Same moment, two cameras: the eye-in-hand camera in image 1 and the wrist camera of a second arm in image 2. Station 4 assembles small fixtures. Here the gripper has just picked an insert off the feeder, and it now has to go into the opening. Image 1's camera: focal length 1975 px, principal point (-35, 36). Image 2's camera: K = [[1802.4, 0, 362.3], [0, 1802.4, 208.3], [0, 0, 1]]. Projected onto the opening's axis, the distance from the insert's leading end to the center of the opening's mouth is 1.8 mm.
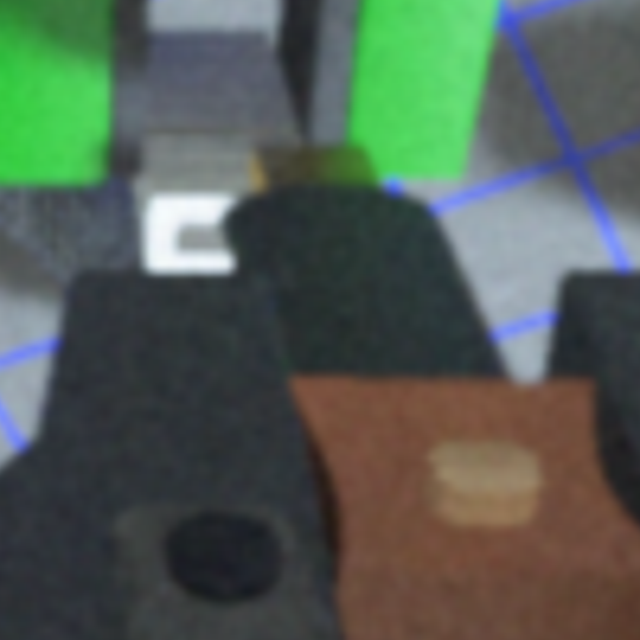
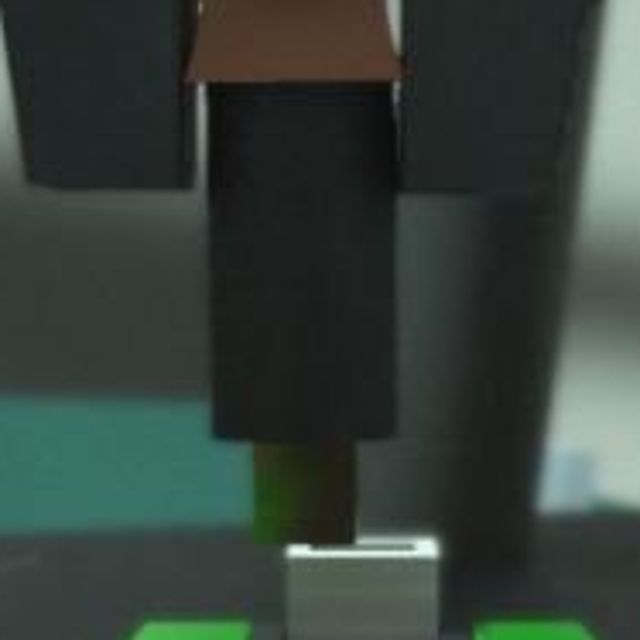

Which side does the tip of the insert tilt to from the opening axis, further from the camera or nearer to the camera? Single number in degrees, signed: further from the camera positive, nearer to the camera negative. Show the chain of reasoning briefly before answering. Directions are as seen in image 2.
If it were straight, the insert would be seen about 79° from end-on
It's seen about 76° from end-on
Its tail end leans 79 - 76 = 3° nearer to the camera, so its tip points further from the camera
So: 3
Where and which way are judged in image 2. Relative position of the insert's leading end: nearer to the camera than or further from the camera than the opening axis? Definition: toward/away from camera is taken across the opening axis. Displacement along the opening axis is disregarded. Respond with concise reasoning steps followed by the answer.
Image 2: tip at (306, 541), opening at (362, 547)
Image 1: tip at (306, 158), opening at (233, 237)
Let g be the gap along the axis, d the offset away from image 2's camera, and s the offset to the right in image 2
s ≈ -4.0 mm
In image 2 it looks 0.4 mm out along the axis: 0.98 g + 0.2 d = 0.4
In image 1 it looks -3.7 mm out along the axis: 0.56 g + 0.8 d - 0.19 s = -3.7
Solving: g = 1.8 mm, d = -6.8 mm
So: nearer
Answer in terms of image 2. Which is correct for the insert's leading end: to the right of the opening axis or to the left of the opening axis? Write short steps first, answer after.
Tip at (306, 541), opening at (362, 547)
Gap along the axis ≈ 1.8 mm
Pushed straight in, it lands at (306, 567)
Its miss has a component of 56.6 px to the left
Scale that way ≈ 14.25 px/mm
Offset = 56.6 / 14.25 = 4.0 mm
So: left
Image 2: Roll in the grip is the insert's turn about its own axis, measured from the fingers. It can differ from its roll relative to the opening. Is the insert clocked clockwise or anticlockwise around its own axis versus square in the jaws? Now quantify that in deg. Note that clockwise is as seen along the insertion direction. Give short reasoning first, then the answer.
Across its tip, its midline runs from (255, 542) to (357, 541)
Square in the fingers, that would run from (254, 542) to (357, 541)
So it's rolled about 2° clockwise
So: clockwise, 2°
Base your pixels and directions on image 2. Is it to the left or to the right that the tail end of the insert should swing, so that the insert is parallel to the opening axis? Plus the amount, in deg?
right, 1°
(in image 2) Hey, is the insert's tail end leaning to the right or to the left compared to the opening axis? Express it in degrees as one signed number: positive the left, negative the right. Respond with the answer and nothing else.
1
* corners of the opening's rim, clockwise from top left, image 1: (174, 219), (295, 218), (291, 255), (173, 256)
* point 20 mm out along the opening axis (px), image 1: (280, 438)
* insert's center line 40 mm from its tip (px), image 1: (469, 603)
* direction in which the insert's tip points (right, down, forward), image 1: [-0.02, -0.42, 0.91]
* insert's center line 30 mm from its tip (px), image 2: (300, 101)
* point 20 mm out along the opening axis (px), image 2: (362, 269)
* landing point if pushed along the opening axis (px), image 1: (302, 144)
